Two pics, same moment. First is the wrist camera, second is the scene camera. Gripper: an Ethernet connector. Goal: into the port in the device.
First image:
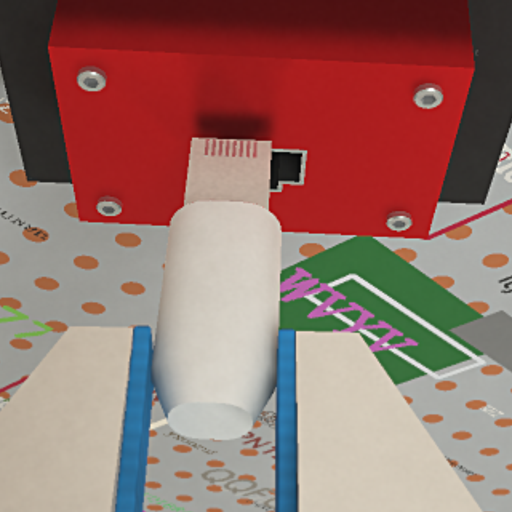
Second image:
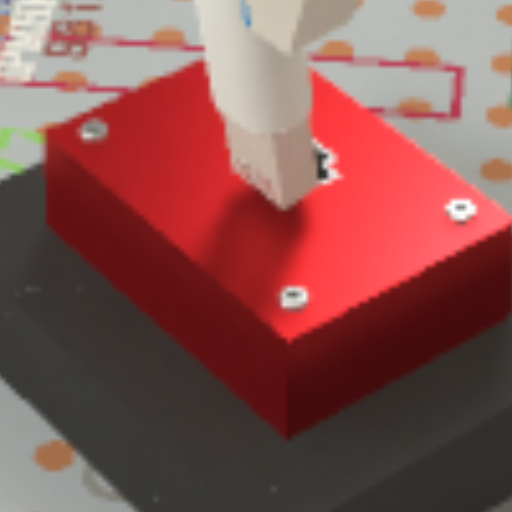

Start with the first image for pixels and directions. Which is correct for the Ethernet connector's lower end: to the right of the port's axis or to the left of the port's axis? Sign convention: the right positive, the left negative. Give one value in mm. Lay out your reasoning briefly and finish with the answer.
Leading end at (231, 155), port at (260, 165)
Gap along the axis ≈ 2.7 mm
Pushed straight in, it lands at (232, 140)
Its miss has a component of 29.7 px to the left
Scale that way ≈ 6.61 px/mm
Offset = 29.7 / 6.61 = 4.5 mm
So: -4.5

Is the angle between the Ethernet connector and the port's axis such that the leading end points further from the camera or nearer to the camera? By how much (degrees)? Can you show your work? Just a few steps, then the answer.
Leading end at (231, 155)
30 mm back along its center line: (219, 312)
If it were straight, that would be at (219, 332)
The difference has a component of 18.2 px nearer to the camera
At about 3.86 px/mm, that's 18.2 / 3.86 = 4.7 mm
Its tail end leans asin(4.7 / 30) = 9° that way, so its leading end points further from the camera
So: 9 deg further

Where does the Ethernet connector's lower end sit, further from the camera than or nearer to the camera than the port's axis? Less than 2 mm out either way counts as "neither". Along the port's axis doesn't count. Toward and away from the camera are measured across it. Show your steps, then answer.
The first image: leading end at (231, 155), port at (260, 165)
The second image: leading end at (276, 178), port at (287, 163)
Let g be the gap along the axis, d the offset away from the first image's camera, and s the offset to the right in the first image
s ≈ -4.5 mm
In the first image it looks -1.3 mm out along the axis: 0.79 g + 0.62 d + 0.01 s = -1.3
In the second image it looks -1.6 mm across the axis (right is positive): 0.79 d - 0.61 s = -1.6
Solving: g = 2.7 mm, d = -5.5 mm
So: nearer
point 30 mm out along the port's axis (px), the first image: (252, 337)
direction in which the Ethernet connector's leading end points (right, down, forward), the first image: [0.04, -0.70, 0.71]
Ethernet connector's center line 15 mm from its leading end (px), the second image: (263, 101)
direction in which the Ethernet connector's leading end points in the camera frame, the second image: [0.14, 0.80, 0.58]
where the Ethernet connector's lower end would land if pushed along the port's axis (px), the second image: (276, 193)

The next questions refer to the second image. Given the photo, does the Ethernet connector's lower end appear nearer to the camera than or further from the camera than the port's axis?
nearer

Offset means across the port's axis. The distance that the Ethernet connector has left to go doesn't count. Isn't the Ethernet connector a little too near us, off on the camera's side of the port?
Yes
